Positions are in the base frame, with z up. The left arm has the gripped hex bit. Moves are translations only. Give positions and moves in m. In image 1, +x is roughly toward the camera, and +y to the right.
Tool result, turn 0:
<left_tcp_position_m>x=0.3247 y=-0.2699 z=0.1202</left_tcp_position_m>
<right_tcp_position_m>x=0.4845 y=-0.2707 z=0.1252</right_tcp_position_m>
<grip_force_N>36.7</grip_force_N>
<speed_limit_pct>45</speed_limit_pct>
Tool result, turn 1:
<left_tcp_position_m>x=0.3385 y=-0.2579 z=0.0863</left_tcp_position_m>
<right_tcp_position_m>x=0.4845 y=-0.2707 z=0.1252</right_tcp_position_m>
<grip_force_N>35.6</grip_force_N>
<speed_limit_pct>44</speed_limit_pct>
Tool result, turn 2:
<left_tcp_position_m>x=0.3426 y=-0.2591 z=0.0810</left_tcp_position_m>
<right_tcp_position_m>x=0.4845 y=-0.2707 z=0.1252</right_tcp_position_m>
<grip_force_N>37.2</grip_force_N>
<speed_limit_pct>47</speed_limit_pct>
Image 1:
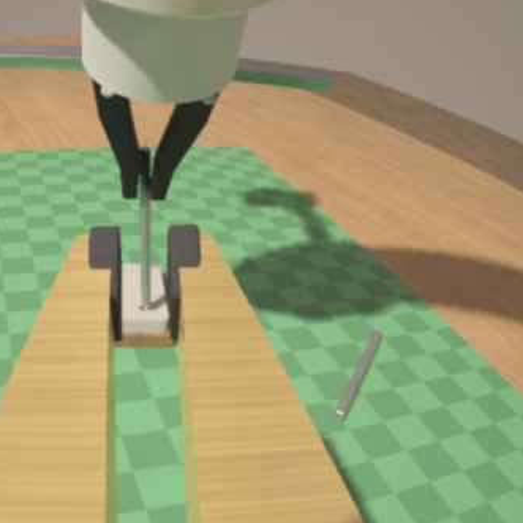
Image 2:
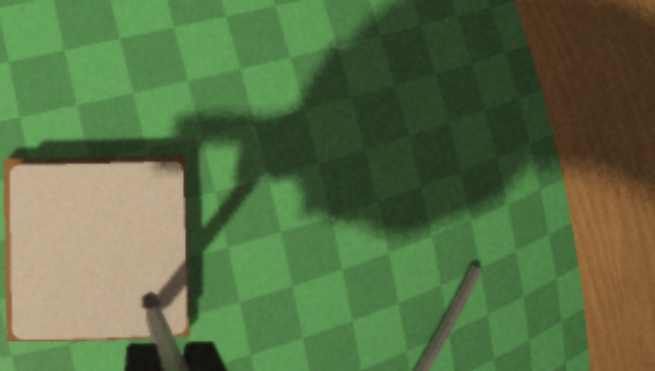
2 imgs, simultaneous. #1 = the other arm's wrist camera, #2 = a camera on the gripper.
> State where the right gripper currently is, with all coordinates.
x=0.4845 y=-0.2707 z=0.1252
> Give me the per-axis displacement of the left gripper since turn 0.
x=0.0179 y=0.0108 z=-0.0392
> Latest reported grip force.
37.2 N
